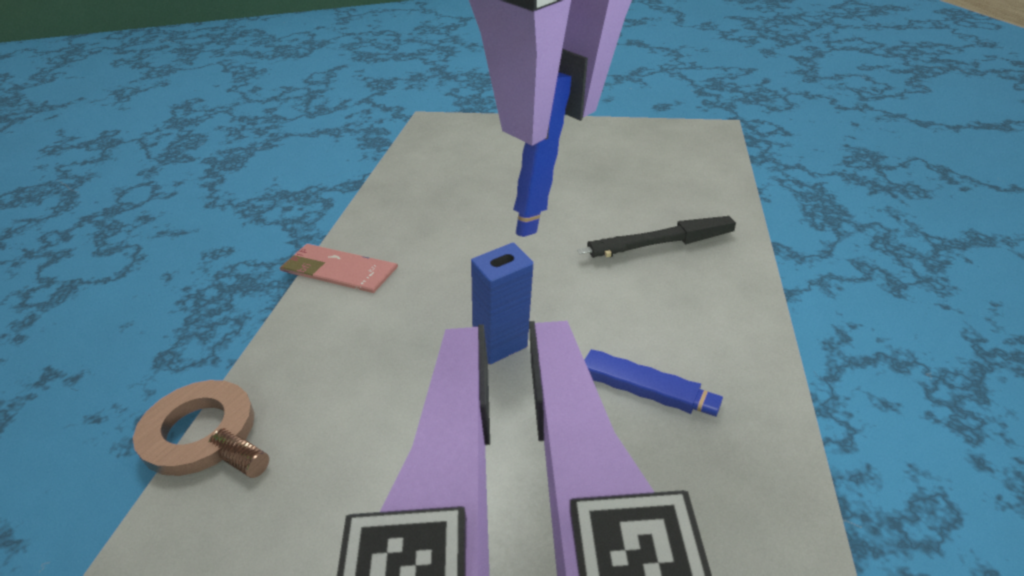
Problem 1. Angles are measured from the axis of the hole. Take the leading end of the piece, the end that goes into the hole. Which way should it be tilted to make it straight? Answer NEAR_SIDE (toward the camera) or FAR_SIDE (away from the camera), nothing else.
FAR_SIDE
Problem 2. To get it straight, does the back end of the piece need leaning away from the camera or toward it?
Toward the camera
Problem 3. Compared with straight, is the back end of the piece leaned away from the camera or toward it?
Away from the camera
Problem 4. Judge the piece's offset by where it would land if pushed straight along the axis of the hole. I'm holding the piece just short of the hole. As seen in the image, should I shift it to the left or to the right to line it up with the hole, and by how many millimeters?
To the left, 8.3 mm
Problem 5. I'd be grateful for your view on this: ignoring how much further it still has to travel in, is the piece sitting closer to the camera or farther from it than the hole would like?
closer
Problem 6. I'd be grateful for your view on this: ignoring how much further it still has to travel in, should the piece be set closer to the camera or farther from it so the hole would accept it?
farther
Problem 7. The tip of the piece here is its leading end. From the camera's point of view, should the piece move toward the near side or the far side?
Toward the far side.
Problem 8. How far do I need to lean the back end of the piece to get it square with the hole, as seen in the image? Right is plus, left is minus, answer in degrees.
-7°
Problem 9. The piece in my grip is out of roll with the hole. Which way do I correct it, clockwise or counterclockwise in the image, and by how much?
Clockwise, by 14°.
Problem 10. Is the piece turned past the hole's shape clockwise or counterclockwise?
counterclockwise
